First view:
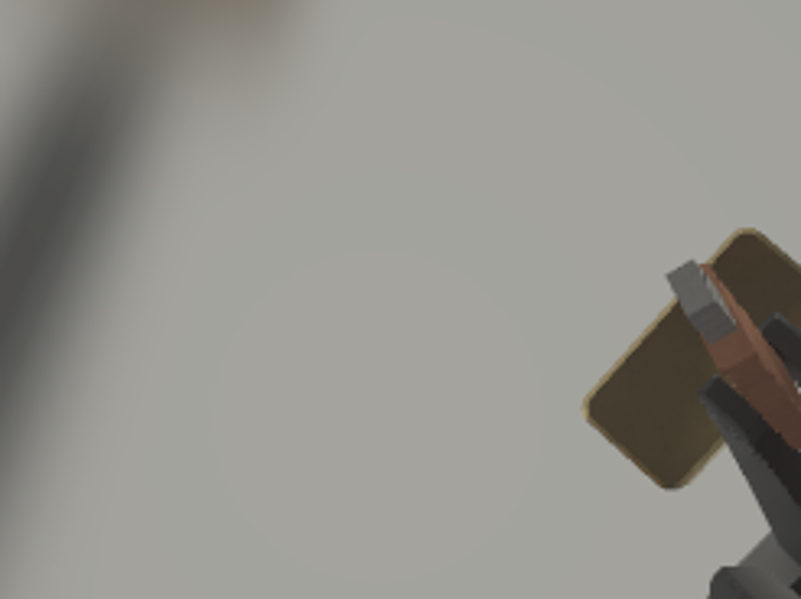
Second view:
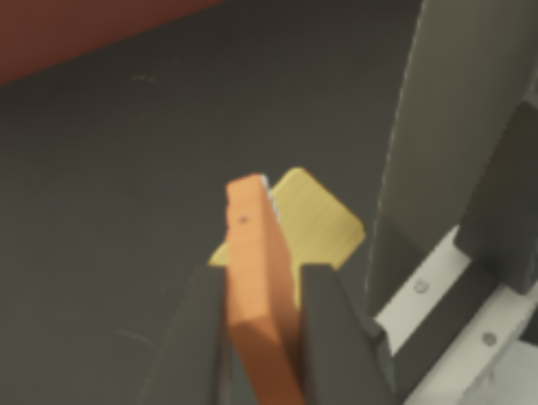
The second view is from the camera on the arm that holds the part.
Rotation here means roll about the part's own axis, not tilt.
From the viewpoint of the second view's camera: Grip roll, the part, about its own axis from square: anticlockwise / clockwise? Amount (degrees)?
anticlockwise, 19 degrees
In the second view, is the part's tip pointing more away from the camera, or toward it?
away
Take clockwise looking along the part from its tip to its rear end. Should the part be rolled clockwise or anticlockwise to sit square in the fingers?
anticlockwise
